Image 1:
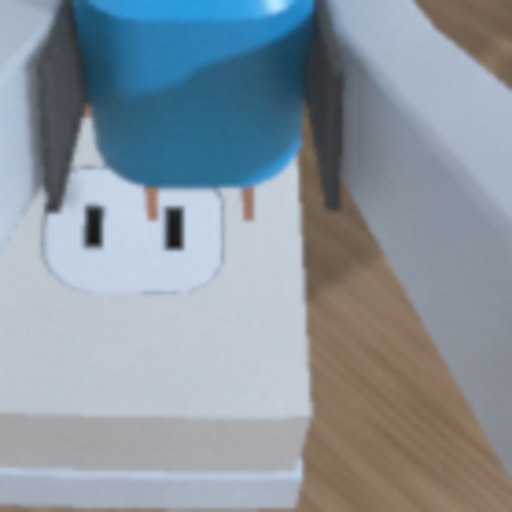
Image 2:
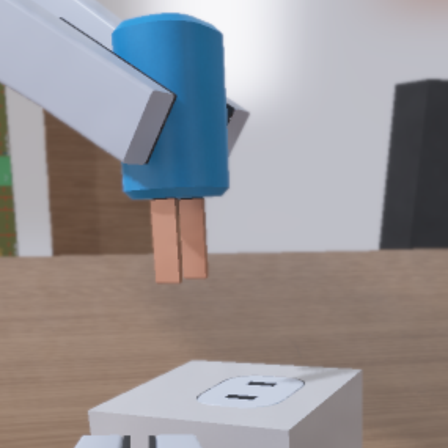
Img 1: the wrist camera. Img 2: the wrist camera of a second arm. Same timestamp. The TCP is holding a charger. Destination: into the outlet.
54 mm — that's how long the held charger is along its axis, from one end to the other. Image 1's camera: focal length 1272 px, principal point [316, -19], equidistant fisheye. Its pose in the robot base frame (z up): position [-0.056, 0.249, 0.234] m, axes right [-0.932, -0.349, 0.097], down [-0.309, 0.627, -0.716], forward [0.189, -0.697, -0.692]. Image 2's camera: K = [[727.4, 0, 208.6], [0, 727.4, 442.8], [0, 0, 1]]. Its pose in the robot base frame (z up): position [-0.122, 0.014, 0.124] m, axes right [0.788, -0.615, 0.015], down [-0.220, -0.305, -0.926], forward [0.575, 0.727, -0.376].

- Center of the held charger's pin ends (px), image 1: [200, 201]
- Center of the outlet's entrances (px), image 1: [133, 227]
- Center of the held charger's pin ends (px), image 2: [183, 281]
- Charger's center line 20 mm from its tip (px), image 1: [197, 119]

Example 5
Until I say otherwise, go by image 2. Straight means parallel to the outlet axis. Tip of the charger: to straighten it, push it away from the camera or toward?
Away

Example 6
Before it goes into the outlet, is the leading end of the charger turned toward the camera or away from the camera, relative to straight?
toward
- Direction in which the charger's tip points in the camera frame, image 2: [0.05, 0.95, 0.30]
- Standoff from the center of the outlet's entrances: 28.9 mm

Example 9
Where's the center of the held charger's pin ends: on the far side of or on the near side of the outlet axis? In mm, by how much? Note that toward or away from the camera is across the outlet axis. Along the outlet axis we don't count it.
3.1 mm to the near side

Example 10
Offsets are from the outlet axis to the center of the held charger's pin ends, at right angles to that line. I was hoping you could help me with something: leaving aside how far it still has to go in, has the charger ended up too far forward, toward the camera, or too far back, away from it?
forward
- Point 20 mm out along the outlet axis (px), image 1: [131, 161]
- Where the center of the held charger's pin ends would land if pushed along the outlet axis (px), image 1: [195, 295]
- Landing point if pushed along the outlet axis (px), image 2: [192, 397]
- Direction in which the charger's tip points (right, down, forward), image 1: [-0.06, 0.65, 0.76]

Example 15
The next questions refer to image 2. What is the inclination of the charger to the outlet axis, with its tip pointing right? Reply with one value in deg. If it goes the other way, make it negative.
-1
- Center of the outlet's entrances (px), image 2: [251, 390]

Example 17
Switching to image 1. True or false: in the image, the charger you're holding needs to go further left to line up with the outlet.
True
